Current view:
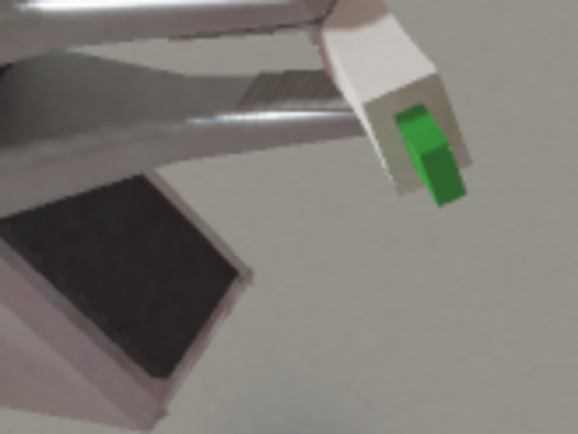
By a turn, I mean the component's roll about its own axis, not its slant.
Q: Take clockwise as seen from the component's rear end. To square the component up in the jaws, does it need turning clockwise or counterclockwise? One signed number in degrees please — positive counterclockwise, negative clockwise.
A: -16

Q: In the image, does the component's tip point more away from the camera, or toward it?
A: toward
